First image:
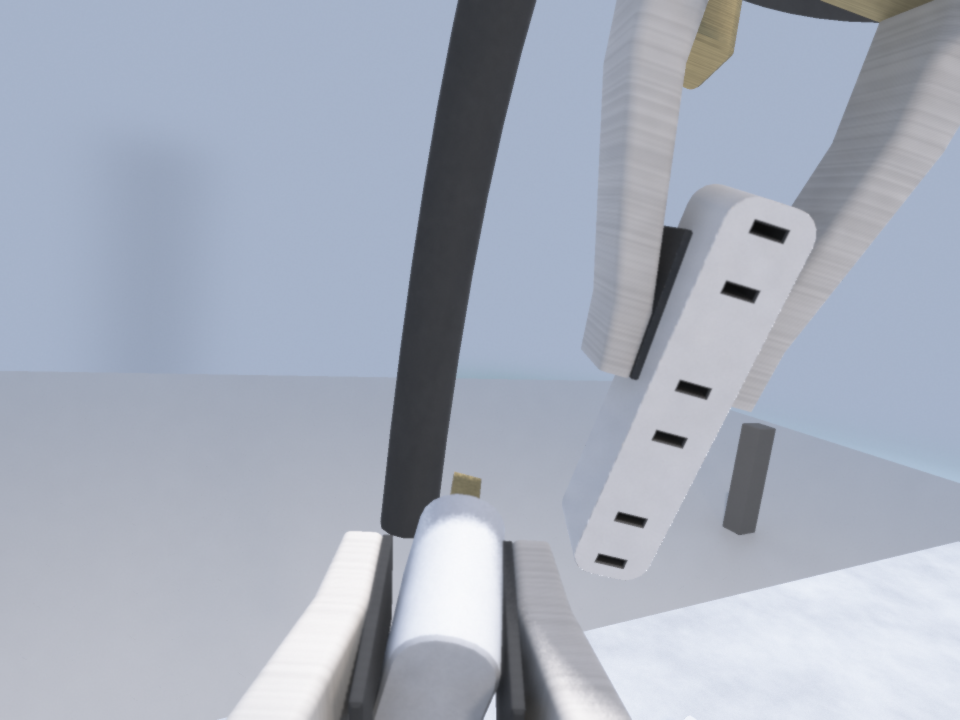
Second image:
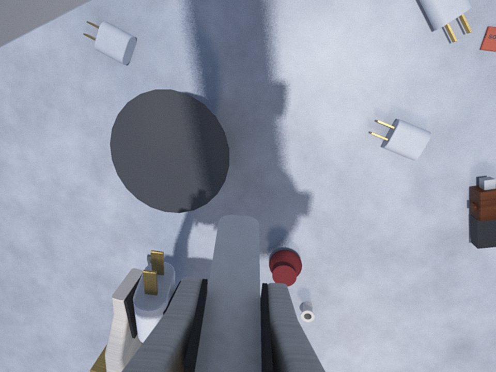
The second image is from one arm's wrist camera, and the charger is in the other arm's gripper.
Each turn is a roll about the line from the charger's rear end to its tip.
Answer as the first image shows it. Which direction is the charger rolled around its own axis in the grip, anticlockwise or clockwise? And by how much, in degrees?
Clockwise, 12°

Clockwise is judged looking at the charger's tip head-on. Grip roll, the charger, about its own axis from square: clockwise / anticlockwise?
Anticlockwise

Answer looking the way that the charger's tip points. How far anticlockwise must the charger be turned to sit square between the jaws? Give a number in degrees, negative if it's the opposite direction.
+12

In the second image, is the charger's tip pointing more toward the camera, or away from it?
Toward

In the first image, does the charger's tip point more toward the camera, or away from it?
Away
